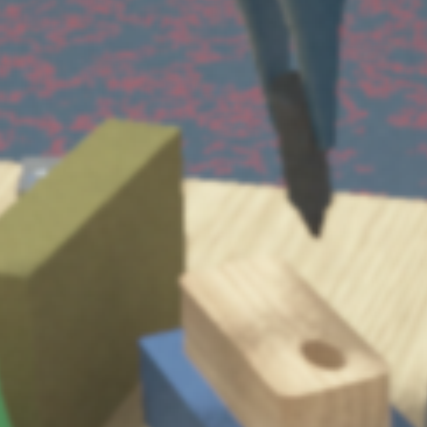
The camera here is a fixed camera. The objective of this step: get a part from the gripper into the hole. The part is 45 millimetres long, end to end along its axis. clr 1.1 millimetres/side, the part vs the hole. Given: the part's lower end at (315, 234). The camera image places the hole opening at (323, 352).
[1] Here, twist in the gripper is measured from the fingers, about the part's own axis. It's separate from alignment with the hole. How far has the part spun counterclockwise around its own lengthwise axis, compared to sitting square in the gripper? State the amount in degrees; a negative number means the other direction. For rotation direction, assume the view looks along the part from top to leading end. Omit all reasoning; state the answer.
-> -18
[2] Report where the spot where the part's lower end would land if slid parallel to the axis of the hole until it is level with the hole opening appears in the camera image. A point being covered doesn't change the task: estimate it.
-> (317, 325)
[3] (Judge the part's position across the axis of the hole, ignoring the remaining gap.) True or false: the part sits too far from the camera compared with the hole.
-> True
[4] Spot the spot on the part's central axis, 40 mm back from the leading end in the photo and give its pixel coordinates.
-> (296, 105)
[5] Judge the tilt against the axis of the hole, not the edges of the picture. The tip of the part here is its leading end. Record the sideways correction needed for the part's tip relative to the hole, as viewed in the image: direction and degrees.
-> Left, 7°
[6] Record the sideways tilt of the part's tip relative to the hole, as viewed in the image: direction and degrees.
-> Right, 7°
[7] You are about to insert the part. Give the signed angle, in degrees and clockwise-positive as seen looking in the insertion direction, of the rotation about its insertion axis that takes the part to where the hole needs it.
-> -17°
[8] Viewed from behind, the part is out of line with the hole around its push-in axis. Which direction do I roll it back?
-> Counterclockwise
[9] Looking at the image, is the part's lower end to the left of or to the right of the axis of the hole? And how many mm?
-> left, 2 mm
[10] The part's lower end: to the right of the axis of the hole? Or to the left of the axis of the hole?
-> left
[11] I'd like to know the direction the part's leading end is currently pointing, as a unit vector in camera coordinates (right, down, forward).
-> [0.15, 0.91, 0.39]
